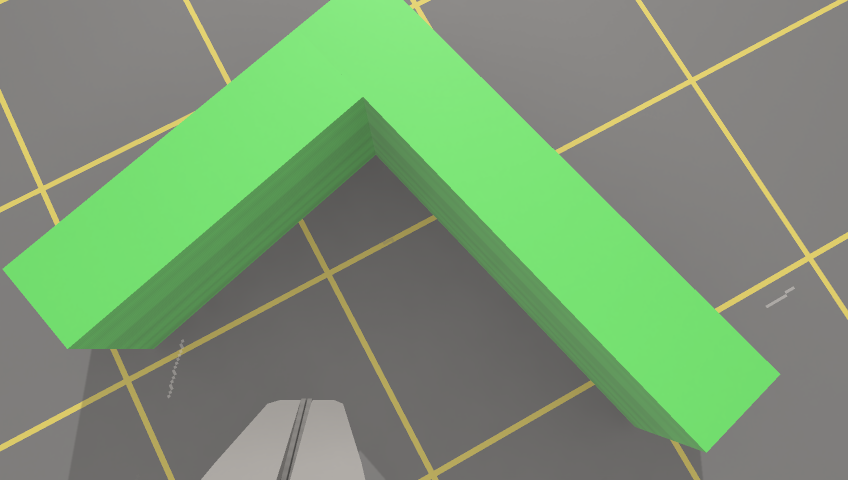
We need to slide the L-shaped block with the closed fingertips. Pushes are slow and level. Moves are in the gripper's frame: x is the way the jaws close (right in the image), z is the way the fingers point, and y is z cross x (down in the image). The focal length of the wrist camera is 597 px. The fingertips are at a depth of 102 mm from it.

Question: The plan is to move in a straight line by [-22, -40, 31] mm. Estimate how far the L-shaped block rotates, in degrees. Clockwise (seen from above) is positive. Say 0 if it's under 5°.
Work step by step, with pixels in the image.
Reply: The push goes from [307, 408] to [199, 127].
In the image, it goes mostly up.
The center of mass is at [397, 209].
The push's line passes left of the center of mass.
Pushing up, left of the center of mass, turns it clockwise.
Answer: 23
